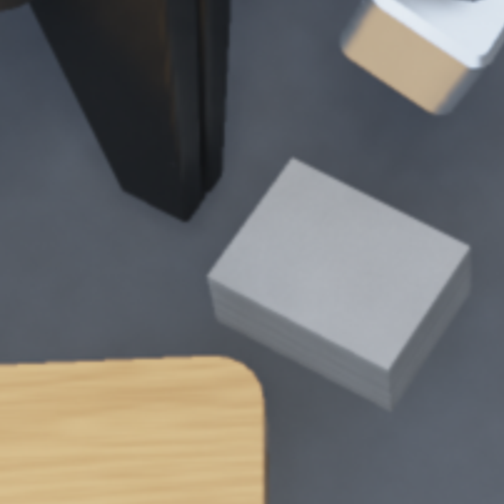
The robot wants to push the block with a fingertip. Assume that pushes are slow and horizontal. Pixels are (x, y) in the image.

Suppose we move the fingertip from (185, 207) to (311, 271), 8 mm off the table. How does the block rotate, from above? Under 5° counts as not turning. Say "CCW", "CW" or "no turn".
no turn
